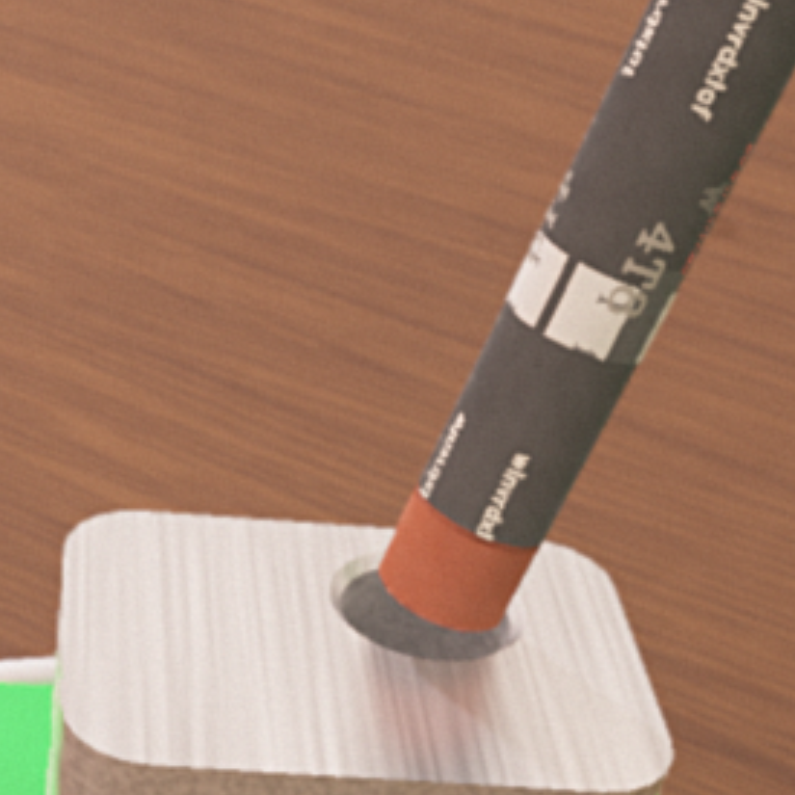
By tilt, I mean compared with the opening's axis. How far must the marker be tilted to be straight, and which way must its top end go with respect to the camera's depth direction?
9 degrees, top end toward the camera

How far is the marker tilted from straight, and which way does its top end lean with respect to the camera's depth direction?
9 degrees, top end away from the camera

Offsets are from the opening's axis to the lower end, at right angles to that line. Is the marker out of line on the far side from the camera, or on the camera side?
On the camera side, 5 mm.

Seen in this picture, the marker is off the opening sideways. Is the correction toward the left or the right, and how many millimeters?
Toward the left, 1 mm

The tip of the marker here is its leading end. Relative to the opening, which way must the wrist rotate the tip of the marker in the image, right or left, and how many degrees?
Right, 13 degrees

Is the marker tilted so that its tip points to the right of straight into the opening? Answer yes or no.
no

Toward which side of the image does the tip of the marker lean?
Left
